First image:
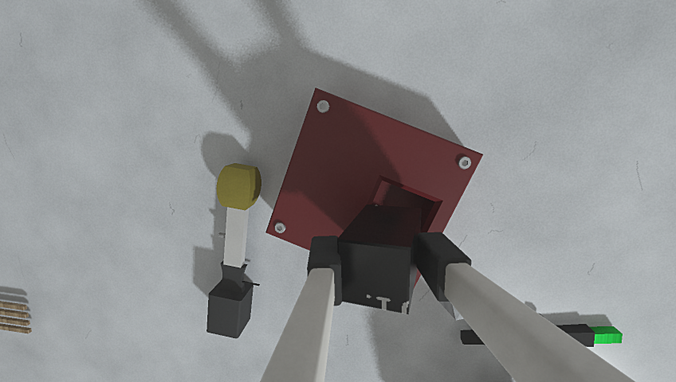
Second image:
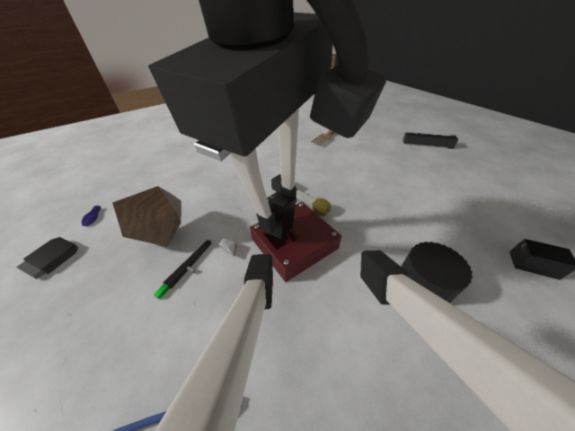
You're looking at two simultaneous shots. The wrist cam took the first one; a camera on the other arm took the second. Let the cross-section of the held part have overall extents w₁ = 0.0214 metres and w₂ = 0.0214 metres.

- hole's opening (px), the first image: (397, 217)
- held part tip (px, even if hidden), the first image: (393, 231)
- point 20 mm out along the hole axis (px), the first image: (402, 236)
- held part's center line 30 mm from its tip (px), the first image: (376, 267)
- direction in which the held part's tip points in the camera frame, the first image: [0.34, -0.25, 0.91]
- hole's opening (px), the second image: (280, 235)
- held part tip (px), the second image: (277, 230)
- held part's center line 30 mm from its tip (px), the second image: (279, 204)
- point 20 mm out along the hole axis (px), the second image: (280, 221)
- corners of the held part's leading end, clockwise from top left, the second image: (263, 231), (275, 222), (291, 229), (280, 238)
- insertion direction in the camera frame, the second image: [0.01, 0.70, 0.71]
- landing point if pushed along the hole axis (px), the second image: (277, 232)
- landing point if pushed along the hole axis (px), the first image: (392, 228)
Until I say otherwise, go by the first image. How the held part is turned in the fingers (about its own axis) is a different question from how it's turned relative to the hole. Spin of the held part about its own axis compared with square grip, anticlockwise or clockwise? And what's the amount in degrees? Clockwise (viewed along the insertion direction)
anticlockwise, 1°
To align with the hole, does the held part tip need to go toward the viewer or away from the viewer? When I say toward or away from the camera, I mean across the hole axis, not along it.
toward
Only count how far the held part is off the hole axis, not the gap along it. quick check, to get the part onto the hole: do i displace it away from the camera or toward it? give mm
toward the camera, 4.2 mm
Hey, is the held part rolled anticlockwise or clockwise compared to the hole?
anticlockwise
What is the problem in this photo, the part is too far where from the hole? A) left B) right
A
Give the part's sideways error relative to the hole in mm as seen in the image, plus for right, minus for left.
-2.9 mm
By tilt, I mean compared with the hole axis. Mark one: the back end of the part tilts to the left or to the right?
left
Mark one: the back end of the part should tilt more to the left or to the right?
right
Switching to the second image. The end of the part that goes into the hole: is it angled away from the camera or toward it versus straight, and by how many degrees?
Toward the camera, 12°
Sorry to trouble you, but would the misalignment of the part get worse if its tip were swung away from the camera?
No
